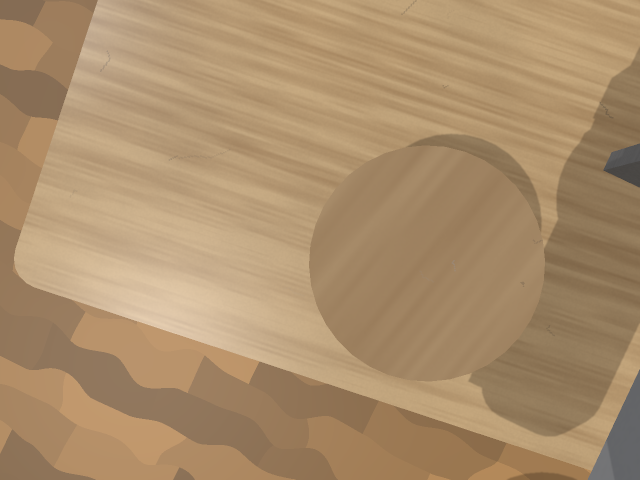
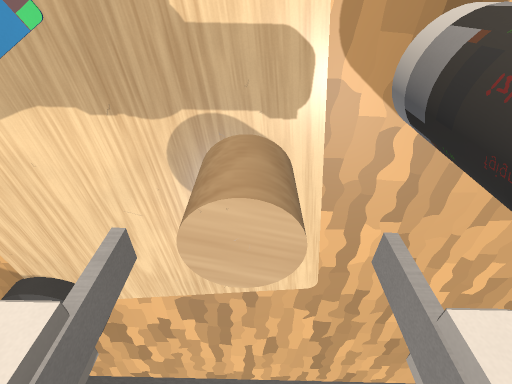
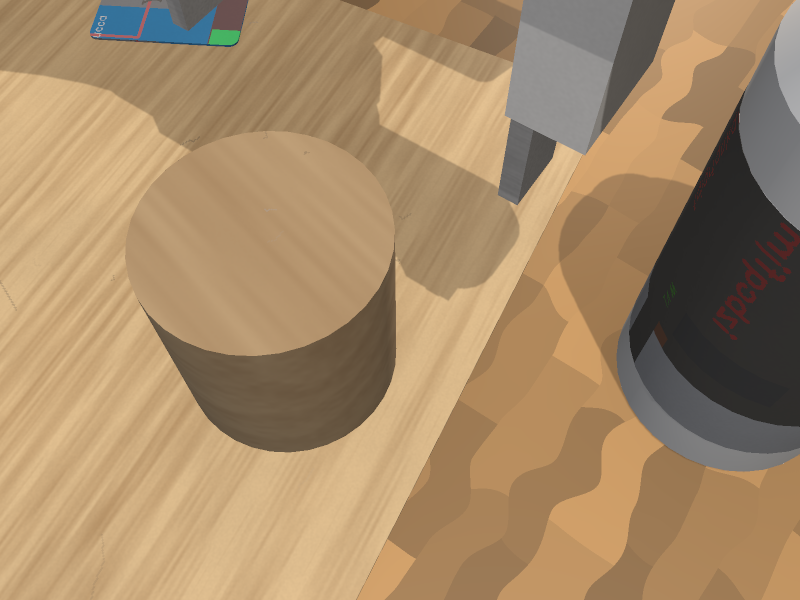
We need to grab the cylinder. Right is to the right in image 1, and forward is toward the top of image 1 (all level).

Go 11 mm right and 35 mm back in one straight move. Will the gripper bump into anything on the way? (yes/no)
yes
